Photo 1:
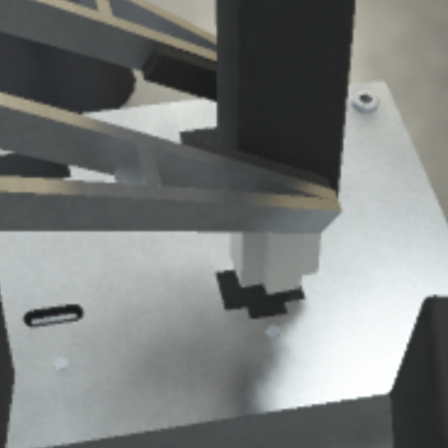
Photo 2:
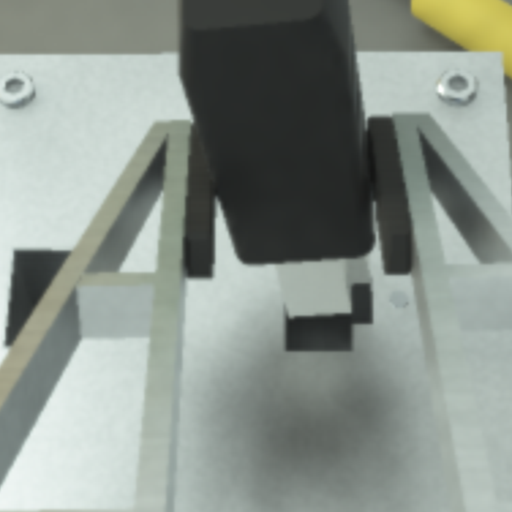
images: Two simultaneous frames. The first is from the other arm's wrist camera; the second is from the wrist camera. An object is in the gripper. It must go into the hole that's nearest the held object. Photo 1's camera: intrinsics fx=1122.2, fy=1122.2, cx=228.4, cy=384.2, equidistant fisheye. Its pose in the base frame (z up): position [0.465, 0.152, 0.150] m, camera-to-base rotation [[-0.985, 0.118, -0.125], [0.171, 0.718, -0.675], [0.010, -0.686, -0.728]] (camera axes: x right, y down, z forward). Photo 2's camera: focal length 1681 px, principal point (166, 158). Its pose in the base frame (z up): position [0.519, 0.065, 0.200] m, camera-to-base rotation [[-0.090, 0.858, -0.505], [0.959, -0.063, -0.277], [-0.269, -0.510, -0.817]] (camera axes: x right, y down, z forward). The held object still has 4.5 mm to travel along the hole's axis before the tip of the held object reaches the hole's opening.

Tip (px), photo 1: (273, 265)
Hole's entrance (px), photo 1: (260, 285)
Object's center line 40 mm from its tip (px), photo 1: (282, 42)
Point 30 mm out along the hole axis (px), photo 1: (277, 145)
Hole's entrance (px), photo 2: (318, 299)
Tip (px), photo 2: (317, 266)
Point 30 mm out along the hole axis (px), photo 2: (318, 156)
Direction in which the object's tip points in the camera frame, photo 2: [0.17, 0.49, 0.86]
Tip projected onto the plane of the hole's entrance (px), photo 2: (317, 285)
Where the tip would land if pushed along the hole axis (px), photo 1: (271, 283)

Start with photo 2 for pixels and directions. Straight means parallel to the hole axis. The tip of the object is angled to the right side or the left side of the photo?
It is angled to the right side.

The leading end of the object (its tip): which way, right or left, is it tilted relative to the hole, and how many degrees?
Right, 6°

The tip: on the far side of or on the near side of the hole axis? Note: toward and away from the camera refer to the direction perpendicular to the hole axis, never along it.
Far side

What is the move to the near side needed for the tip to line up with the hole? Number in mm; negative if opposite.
1.7

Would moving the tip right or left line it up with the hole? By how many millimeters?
0.0 mm

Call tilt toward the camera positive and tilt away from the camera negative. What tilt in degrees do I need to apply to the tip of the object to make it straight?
+2°
